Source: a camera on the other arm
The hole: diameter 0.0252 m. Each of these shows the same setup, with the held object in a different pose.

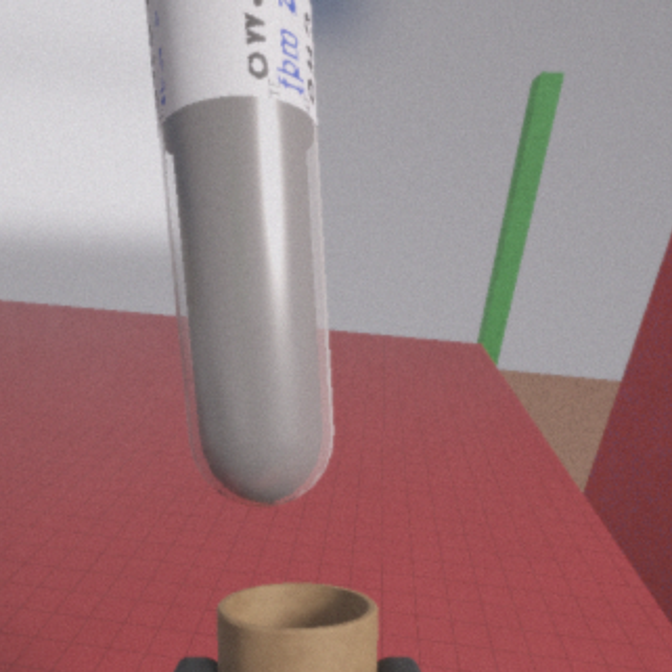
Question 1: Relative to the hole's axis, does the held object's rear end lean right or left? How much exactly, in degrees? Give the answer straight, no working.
left, 4 deg
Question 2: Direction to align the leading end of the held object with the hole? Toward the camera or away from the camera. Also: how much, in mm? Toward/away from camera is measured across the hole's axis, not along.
away, 2.4 mm
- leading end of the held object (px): (267, 505)

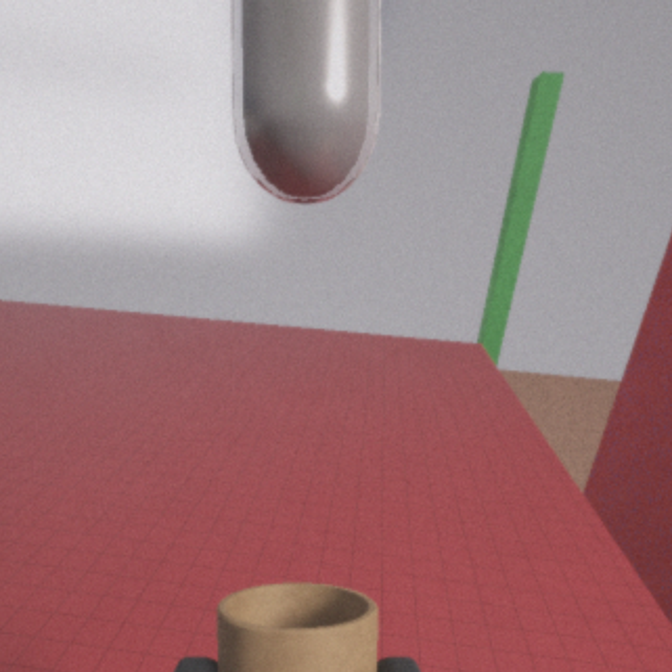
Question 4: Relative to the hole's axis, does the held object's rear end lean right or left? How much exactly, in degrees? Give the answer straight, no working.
0 deg
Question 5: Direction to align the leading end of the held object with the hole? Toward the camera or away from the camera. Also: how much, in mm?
toward, 1.7 mm
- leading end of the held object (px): (305, 198)

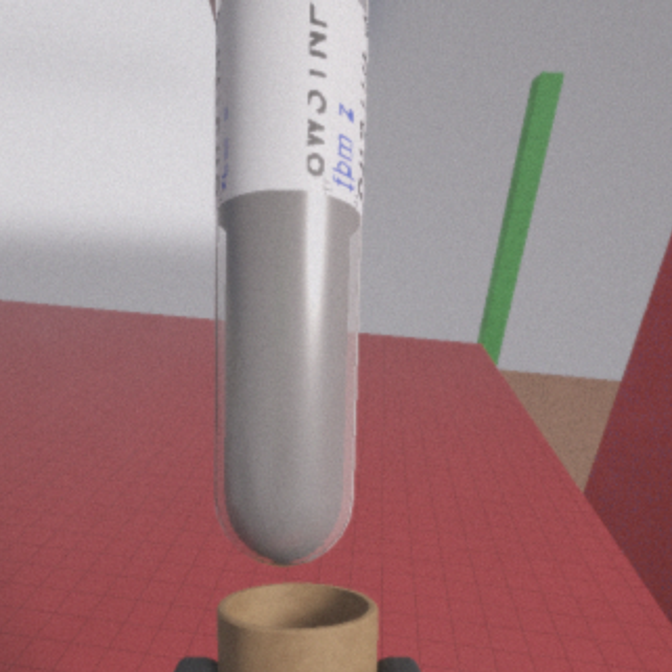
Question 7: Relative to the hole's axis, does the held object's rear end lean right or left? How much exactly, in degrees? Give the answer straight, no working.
right, 1 deg
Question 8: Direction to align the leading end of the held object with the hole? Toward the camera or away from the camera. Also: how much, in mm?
away, 1.2 mm
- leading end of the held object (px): (282, 564)

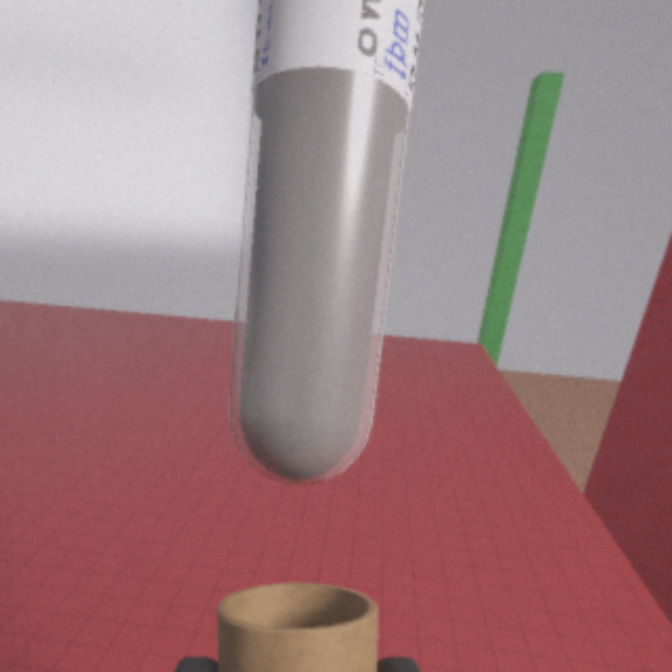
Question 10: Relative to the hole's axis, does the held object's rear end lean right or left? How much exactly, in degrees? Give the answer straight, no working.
right, 6 deg
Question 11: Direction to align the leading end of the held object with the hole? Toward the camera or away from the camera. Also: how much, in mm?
away, 1.8 mm
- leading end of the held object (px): (293, 483)

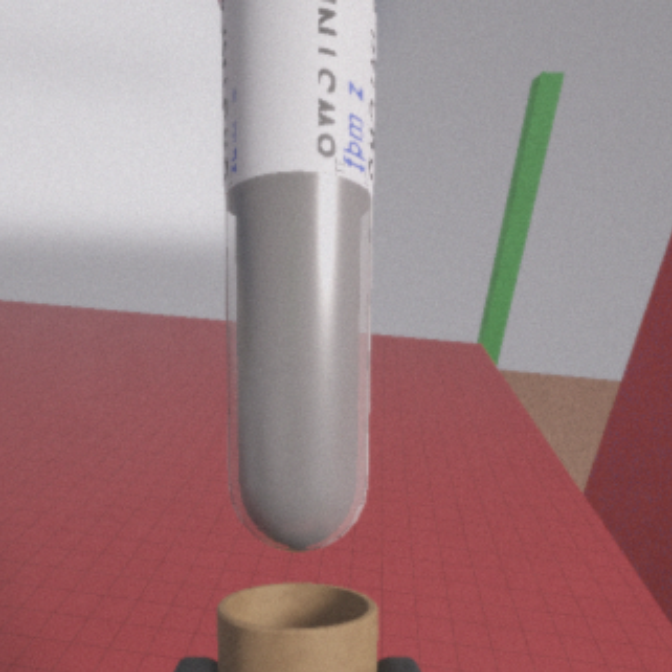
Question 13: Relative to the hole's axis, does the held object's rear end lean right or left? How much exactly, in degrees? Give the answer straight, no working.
0 deg
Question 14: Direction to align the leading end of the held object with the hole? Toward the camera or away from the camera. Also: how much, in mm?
away, 0.5 mm
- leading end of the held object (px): (297, 549)

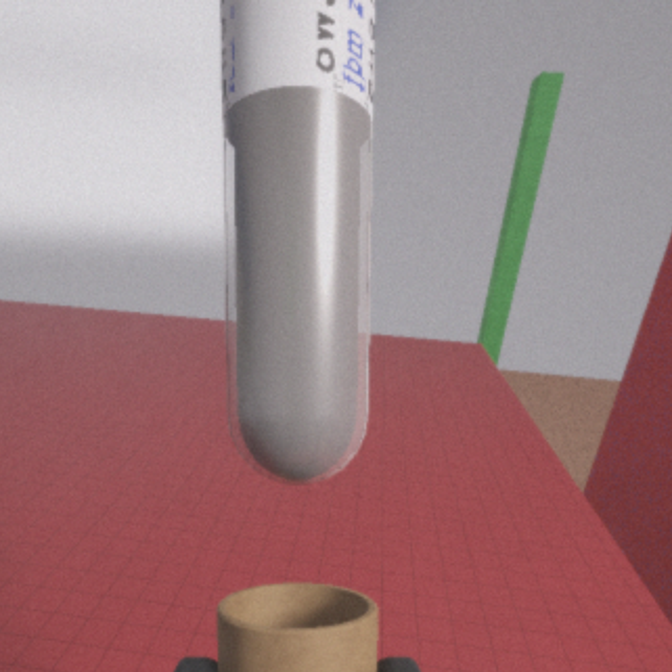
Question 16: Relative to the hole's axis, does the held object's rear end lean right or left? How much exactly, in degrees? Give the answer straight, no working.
0 deg
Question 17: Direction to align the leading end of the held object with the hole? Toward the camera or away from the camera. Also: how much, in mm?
0.0 mm
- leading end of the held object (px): (297, 484)

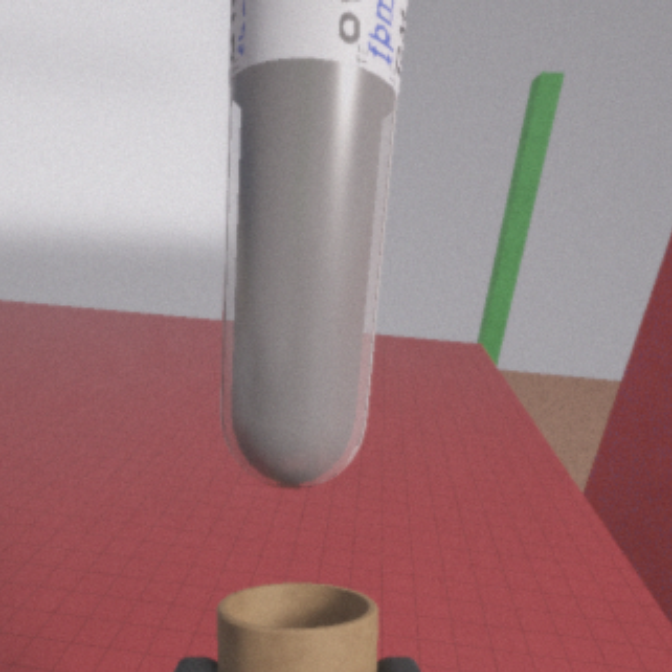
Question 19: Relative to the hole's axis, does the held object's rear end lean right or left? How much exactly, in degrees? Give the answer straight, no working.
right, 4 deg
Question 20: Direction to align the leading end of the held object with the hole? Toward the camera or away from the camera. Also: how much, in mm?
away, 2.1 mm
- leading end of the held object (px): (288, 486)

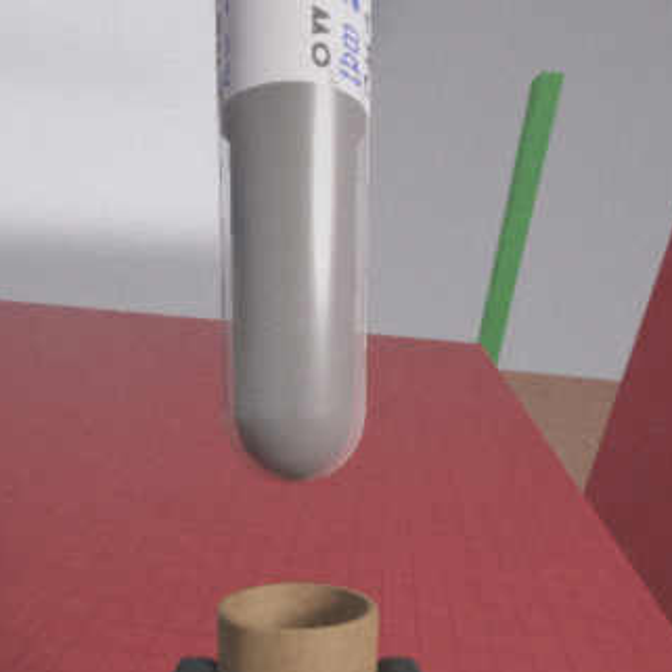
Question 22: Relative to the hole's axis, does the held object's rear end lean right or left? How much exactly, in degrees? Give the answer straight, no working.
0 deg
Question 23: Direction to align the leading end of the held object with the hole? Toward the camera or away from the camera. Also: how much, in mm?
away, 0.6 mm
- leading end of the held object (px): (294, 482)
